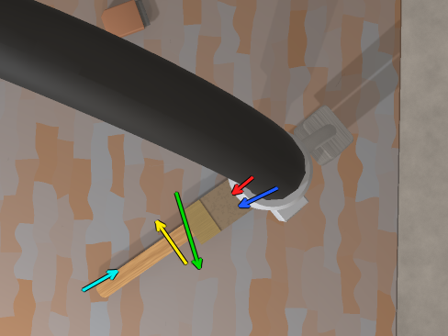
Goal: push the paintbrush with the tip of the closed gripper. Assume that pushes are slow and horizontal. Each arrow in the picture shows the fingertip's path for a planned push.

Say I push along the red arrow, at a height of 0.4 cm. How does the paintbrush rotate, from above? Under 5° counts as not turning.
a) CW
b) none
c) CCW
b
